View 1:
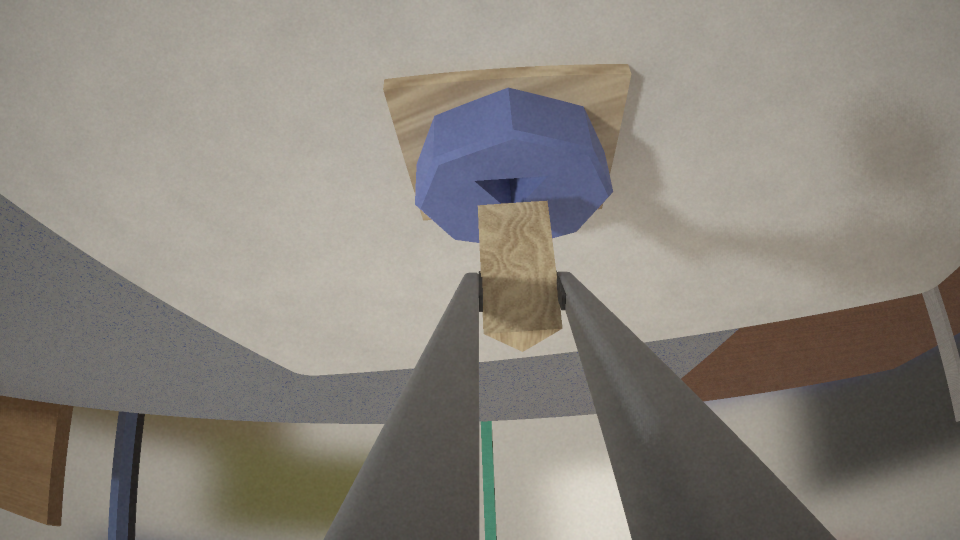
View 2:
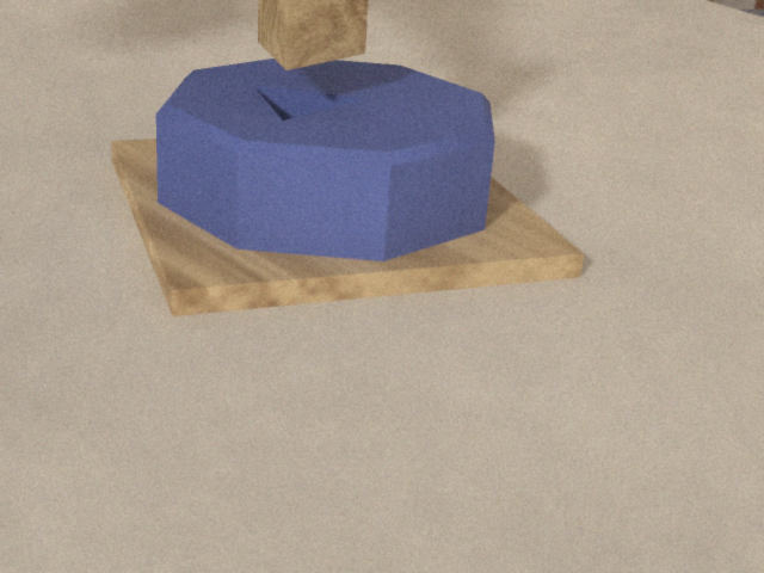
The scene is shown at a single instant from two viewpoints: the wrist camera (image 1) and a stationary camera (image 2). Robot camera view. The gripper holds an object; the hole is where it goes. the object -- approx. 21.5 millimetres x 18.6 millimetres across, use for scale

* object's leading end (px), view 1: (512, 213)
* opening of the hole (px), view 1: (511, 190)
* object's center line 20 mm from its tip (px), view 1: (517, 270)
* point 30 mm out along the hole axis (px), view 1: (518, 272)
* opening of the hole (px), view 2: (301, 100)
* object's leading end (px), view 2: (303, 54)
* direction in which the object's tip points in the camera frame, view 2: [-0.07, 0.90, 0.43]
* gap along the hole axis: 9.0 mm
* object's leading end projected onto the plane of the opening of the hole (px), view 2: (301, 101)
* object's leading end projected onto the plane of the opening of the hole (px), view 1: (511, 190)
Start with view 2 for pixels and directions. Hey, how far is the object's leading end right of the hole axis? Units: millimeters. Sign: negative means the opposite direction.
0.1
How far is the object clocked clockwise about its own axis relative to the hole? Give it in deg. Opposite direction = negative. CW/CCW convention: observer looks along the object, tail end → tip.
0
